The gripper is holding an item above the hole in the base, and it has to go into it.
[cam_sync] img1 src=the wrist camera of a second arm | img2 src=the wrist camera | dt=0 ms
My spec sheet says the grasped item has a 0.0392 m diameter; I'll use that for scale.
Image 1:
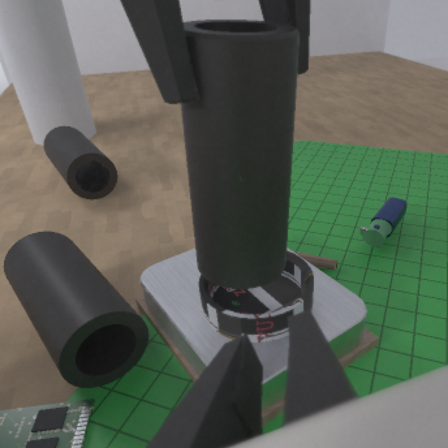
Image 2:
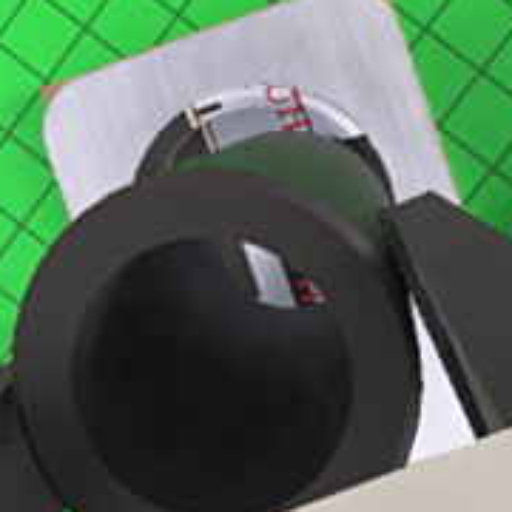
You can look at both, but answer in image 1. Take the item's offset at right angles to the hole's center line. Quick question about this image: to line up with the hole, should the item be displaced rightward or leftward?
It should be displaced rightward.

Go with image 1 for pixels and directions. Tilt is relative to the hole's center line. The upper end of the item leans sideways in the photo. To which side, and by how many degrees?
Right, 3°

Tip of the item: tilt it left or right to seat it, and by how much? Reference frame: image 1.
Right by 3°

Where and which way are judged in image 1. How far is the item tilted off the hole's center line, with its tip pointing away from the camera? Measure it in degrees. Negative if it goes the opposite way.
1

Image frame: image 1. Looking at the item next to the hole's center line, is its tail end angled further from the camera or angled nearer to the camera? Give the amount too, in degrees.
1° nearer
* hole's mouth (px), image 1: (256, 278)
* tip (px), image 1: (241, 260)
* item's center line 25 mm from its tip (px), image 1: (240, 210)
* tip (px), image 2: (288, 236)
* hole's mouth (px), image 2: (260, 220)
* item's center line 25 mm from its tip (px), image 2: (275, 259)
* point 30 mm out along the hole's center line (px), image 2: (248, 249)
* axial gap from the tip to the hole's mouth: 10.7 mm
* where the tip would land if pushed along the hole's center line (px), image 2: (290, 226)
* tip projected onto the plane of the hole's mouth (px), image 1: (243, 279)

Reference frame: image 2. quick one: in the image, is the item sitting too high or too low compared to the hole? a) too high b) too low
b

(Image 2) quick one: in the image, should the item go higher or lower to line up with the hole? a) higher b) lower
a
